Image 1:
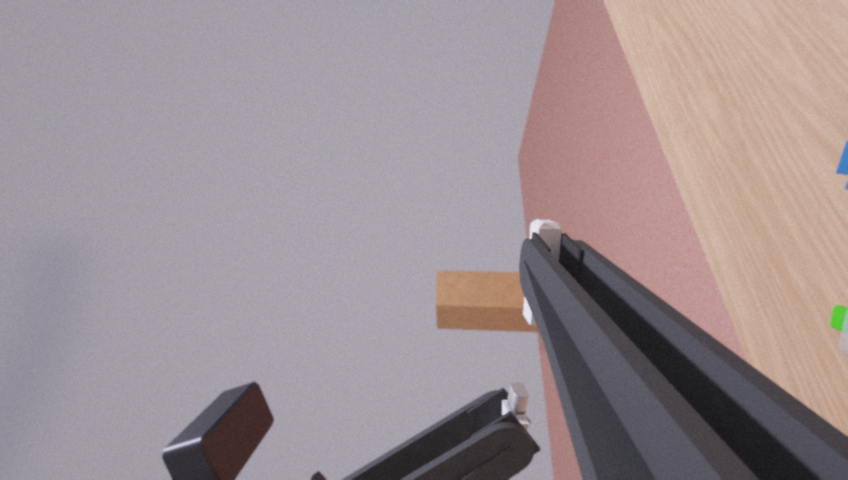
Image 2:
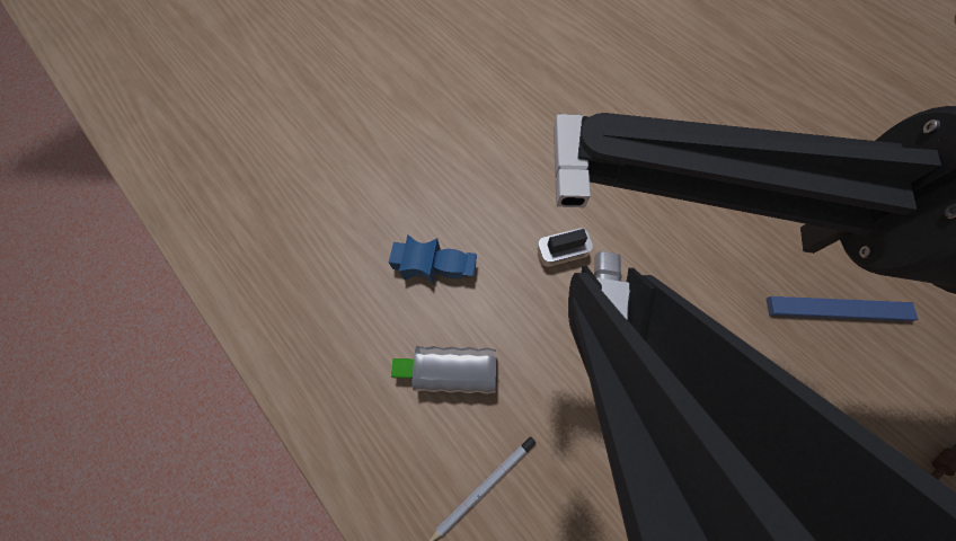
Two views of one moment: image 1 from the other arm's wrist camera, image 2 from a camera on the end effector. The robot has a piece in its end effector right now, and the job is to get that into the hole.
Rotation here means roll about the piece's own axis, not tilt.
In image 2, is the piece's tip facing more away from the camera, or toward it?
away

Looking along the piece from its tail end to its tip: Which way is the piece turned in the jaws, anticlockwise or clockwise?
clockwise

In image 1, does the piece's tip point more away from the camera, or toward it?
toward

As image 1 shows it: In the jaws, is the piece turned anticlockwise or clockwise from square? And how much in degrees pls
anticlockwise, 5.9°

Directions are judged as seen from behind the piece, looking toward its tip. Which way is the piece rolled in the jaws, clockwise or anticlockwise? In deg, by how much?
clockwise, 5.9°
